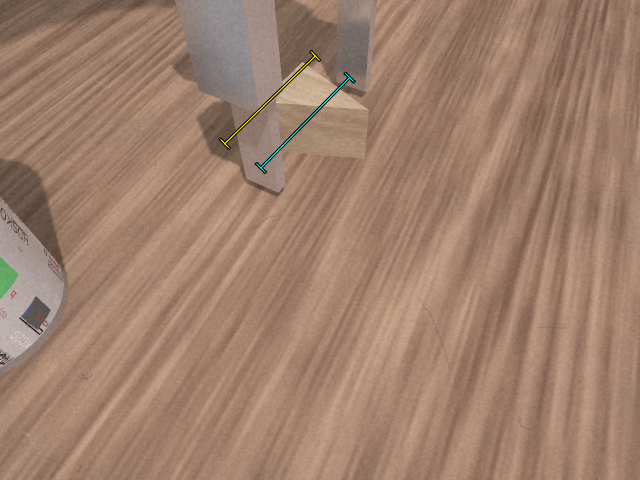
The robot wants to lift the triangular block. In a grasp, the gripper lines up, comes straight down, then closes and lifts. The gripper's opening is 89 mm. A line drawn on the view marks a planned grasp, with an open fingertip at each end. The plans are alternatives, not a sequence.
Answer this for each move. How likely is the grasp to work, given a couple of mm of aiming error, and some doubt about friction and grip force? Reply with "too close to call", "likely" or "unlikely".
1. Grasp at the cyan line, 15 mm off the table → likely
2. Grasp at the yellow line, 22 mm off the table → likely
